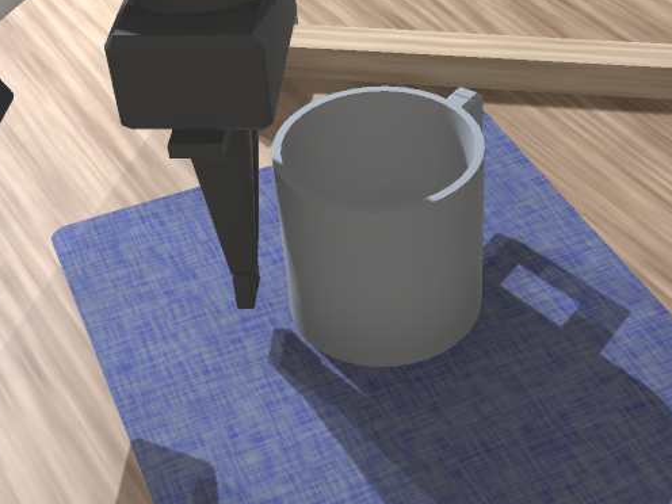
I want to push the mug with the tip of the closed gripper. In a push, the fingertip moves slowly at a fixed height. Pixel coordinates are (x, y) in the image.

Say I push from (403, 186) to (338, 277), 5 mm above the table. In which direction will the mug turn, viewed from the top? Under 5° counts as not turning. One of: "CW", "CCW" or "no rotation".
CCW
